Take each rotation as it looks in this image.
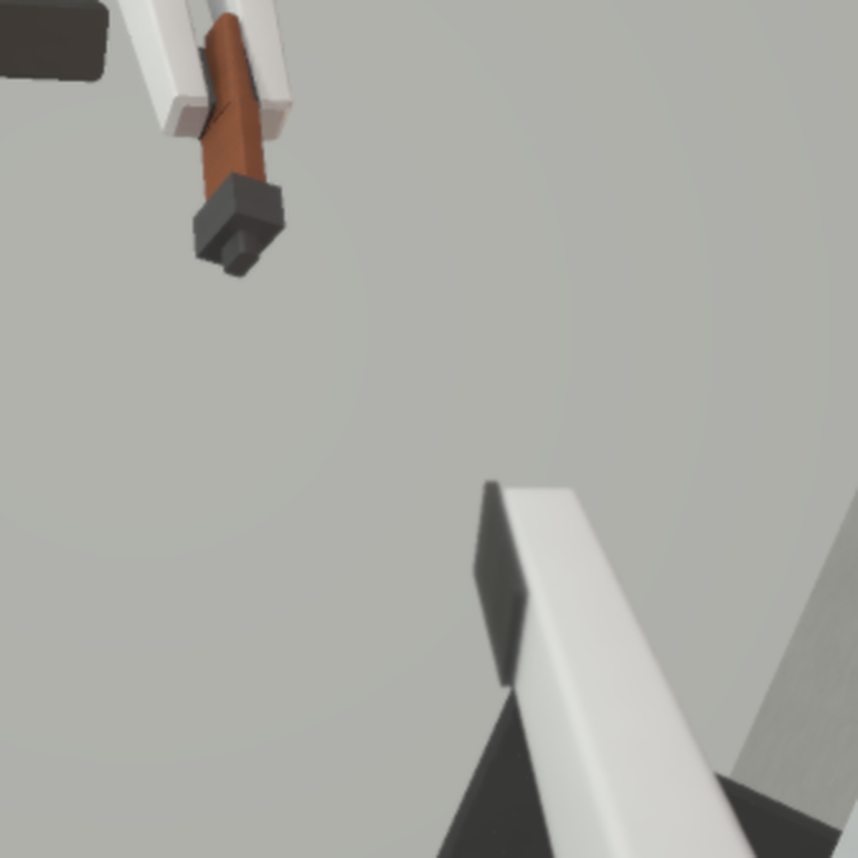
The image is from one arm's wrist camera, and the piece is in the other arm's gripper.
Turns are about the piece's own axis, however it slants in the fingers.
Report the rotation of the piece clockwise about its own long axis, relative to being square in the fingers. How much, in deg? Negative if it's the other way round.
14.4
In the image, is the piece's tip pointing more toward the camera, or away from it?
toward
